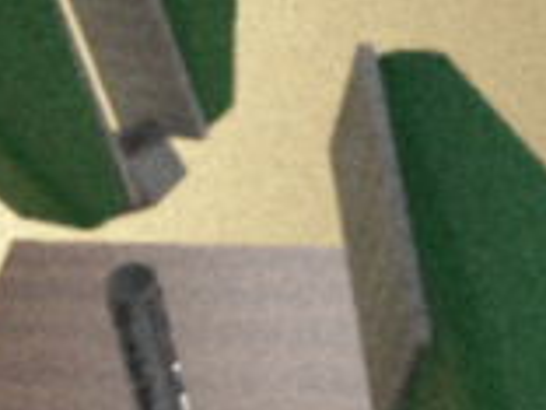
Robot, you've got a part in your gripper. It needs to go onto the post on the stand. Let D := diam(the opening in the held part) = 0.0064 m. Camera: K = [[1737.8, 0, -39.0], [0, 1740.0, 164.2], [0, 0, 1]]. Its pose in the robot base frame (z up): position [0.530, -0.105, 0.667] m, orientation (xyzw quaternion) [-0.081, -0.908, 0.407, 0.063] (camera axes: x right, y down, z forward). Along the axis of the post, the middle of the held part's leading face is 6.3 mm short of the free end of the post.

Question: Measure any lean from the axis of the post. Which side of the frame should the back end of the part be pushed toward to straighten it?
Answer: Right
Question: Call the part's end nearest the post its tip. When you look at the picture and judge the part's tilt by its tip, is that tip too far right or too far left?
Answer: The tip is too far right.
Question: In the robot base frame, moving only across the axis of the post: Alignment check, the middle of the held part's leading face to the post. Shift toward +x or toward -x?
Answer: +x
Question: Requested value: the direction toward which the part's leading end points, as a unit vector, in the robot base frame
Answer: [-0.50, 0.34, -0.80]
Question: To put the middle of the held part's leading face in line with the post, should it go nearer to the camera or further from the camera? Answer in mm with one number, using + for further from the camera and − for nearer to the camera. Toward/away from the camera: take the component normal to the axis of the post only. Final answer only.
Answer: -6
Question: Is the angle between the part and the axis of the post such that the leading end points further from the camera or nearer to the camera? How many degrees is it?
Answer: nearer, 10°
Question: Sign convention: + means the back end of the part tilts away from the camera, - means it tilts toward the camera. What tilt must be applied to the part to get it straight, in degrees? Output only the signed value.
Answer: -10
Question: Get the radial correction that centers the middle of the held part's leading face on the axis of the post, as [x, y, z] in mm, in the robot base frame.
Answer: [4.2, 6.0, -0.2]
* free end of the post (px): (130, 280)
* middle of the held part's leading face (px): (144, 188)
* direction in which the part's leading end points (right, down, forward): [0.51, 0.77, 0.37]
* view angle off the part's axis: 64°
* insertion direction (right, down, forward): [0.23, 0.79, 0.57]
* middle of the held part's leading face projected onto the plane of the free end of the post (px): (154, 234)
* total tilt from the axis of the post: 20°
